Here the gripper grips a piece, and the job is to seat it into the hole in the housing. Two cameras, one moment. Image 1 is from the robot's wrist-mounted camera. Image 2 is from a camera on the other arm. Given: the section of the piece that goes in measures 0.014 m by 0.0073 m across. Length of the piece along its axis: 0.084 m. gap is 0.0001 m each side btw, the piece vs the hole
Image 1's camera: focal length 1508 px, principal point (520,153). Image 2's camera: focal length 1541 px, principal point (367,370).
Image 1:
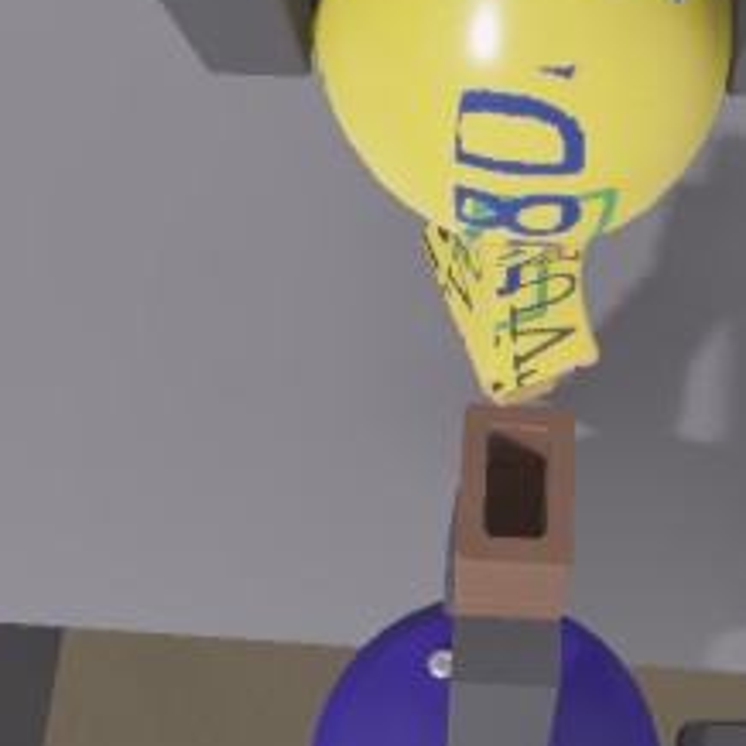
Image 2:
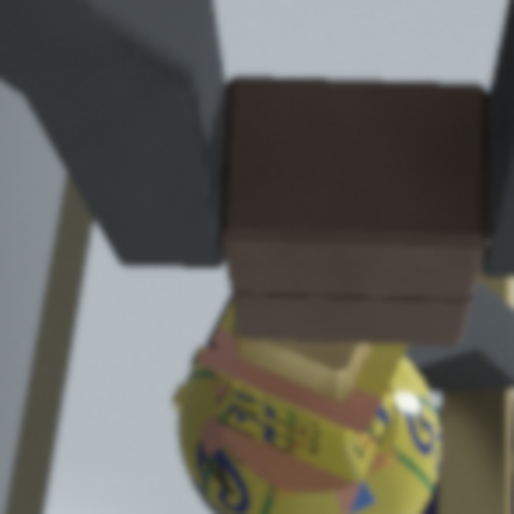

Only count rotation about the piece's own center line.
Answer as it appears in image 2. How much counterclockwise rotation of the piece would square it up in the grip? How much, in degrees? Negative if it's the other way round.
22.7
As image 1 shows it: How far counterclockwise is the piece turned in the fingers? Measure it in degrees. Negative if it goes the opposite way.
22.7
